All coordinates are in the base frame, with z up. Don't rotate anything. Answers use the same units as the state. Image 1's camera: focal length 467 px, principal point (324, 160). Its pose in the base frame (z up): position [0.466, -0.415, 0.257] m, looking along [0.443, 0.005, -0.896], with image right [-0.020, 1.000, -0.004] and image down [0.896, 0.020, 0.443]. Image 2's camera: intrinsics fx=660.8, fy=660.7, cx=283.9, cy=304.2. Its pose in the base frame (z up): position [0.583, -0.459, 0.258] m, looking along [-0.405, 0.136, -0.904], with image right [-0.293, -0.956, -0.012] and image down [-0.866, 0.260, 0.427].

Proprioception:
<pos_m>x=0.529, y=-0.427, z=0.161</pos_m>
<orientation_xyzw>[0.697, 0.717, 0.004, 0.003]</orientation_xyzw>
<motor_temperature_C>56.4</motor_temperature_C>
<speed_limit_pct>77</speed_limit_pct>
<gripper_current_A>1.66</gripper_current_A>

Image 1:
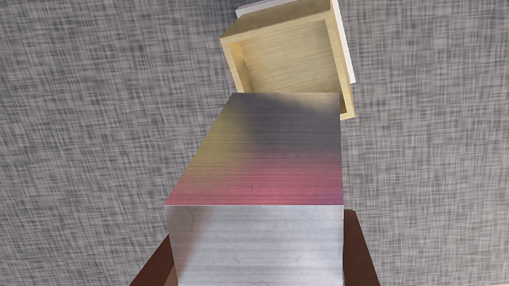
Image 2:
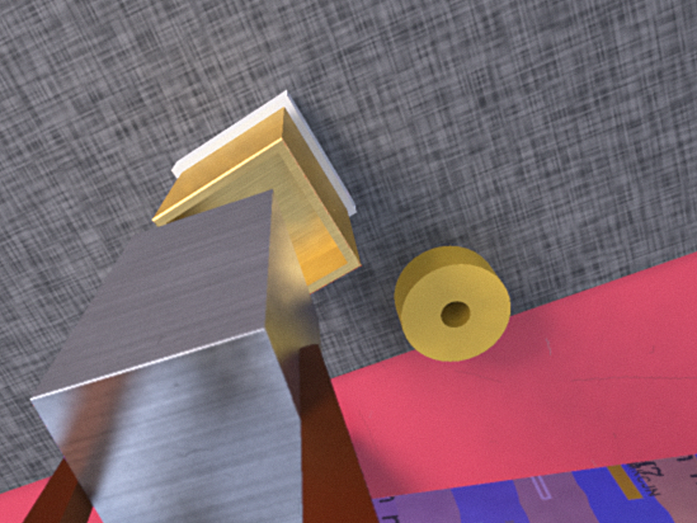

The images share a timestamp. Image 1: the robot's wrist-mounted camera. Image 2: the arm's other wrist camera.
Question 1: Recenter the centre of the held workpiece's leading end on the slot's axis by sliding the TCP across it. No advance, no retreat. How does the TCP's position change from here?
x=-0.008, y=-0.002, z=0.000
